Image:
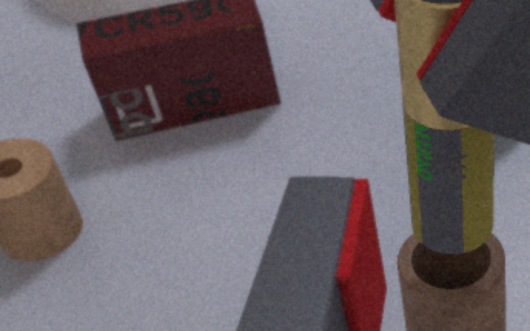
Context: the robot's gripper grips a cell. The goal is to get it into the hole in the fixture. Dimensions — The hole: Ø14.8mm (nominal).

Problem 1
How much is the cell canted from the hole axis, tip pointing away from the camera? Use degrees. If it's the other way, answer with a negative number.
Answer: 0

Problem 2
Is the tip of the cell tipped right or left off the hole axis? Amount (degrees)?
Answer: Left, 1°

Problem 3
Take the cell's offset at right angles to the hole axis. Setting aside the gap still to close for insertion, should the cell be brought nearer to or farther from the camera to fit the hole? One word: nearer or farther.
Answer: farther

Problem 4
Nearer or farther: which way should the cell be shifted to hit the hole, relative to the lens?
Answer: Farther

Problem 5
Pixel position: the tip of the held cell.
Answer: (452, 225)

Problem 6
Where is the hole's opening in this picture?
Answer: (451, 258)

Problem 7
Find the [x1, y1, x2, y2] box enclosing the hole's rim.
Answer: [411, 229, 491, 289]

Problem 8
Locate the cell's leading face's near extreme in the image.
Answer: (455, 255)

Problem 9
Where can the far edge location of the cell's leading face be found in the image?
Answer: (450, 196)

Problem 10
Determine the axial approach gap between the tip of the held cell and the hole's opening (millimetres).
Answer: 11 mm

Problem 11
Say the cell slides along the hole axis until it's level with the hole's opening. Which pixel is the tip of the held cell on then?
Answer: (455, 266)
